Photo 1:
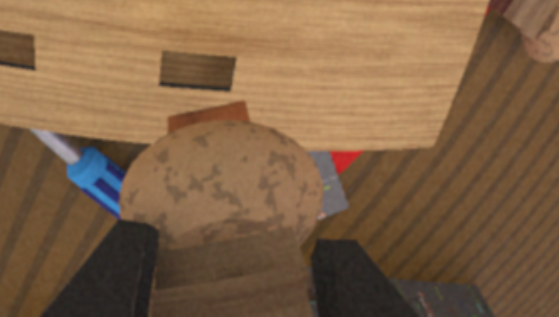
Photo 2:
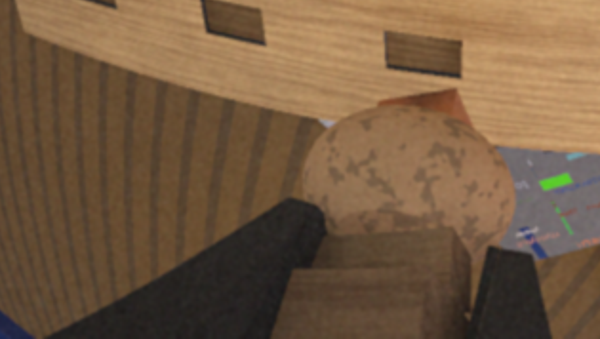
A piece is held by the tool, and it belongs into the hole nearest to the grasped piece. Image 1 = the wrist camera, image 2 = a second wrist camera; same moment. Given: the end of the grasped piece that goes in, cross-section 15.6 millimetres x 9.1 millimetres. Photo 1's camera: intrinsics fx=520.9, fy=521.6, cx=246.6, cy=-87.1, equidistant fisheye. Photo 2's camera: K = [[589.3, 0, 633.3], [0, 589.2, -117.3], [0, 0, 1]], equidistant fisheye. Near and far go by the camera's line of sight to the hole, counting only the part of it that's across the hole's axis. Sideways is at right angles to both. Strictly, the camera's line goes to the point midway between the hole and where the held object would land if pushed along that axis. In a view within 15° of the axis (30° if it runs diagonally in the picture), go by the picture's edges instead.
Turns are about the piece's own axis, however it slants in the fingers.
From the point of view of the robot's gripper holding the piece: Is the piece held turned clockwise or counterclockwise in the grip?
counterclockwise
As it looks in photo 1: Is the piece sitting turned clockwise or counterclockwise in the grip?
counterclockwise
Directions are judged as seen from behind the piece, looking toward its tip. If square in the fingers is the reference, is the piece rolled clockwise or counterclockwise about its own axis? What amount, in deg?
counterclockwise, 20°
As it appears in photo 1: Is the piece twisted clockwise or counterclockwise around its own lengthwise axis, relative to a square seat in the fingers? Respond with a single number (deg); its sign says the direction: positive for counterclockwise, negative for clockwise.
20
